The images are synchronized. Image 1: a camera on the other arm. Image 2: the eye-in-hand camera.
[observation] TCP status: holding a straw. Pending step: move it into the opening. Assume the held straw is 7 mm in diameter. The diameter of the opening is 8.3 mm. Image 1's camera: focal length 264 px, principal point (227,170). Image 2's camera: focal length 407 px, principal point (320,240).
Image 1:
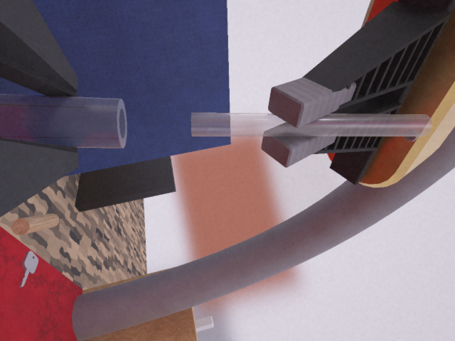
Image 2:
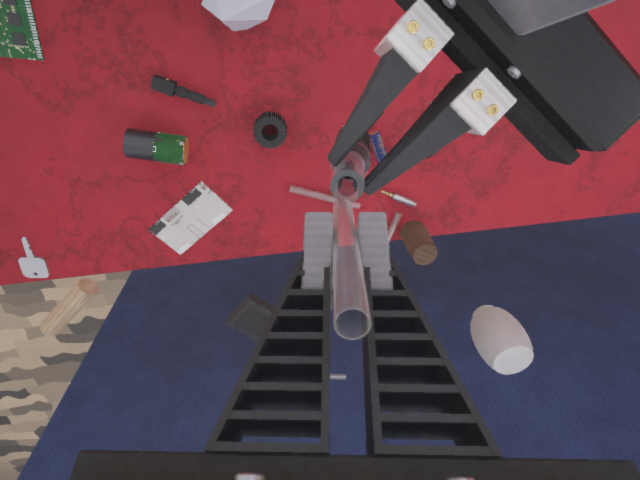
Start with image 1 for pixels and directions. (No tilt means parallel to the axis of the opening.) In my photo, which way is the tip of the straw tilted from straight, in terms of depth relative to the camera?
Away from the camera
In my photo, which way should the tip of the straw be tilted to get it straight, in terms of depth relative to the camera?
Toward the camera
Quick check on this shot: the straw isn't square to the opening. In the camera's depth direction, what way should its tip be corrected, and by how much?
Toward the camera, 6°
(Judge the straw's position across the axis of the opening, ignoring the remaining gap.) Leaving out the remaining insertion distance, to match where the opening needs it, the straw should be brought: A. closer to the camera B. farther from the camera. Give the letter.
A
